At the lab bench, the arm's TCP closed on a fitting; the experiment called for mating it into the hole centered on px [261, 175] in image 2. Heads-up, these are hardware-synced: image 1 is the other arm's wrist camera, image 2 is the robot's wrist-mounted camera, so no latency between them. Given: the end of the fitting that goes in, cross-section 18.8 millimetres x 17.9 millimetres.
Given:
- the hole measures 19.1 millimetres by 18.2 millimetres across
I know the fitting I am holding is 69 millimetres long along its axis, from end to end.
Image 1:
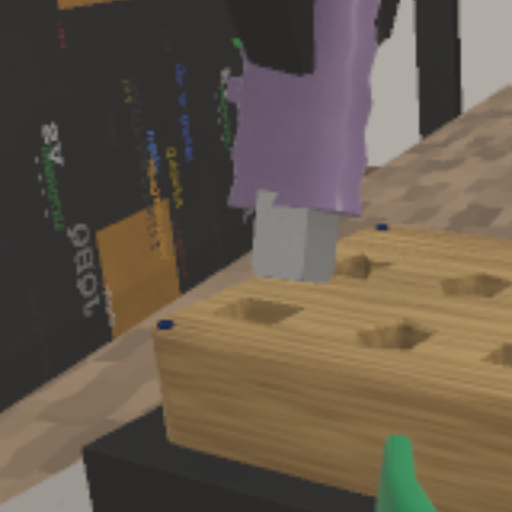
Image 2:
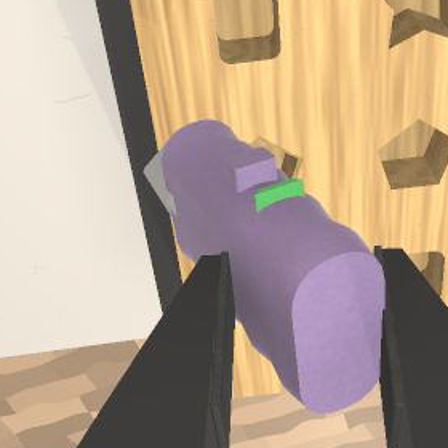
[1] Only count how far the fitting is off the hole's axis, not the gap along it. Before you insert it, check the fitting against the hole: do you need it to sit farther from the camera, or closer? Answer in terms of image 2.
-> Farther

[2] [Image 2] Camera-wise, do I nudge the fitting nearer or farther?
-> farther

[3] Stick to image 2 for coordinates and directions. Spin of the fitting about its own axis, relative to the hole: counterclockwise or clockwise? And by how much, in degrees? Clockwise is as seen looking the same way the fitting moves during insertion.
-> Counterclockwise, 1°

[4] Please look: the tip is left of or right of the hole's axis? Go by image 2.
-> Left

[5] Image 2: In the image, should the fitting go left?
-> No

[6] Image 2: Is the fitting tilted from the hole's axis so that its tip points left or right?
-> Left

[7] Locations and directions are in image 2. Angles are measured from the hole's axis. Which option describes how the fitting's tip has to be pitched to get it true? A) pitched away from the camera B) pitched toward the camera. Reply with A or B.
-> B

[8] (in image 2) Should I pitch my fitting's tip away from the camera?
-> No.

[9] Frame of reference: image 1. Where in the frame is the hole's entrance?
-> [391, 334]

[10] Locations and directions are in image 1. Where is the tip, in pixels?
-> [288, 279]

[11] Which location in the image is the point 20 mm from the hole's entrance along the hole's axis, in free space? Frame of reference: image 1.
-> [386, 251]

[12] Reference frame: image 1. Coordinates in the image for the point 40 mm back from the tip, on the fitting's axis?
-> [304, 96]

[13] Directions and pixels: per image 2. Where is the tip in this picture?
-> [182, 167]

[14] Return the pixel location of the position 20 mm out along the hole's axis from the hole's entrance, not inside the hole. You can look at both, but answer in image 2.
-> [269, 219]

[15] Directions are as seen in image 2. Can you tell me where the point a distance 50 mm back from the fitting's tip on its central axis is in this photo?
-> [284, 276]

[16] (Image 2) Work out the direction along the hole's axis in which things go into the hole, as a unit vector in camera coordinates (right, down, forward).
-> [-0.07, -0.62, 0.78]

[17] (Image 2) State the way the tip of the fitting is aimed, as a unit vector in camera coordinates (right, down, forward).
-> [-0.41, -0.49, 0.77]

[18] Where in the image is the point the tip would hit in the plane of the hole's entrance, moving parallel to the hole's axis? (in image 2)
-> [181, 132]

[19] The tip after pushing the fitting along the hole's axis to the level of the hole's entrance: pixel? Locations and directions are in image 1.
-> [295, 350]

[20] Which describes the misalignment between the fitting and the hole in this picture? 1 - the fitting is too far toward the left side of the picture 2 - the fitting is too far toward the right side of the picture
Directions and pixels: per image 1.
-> 1

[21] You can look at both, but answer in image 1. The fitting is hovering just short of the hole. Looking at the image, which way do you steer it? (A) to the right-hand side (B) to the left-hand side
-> A
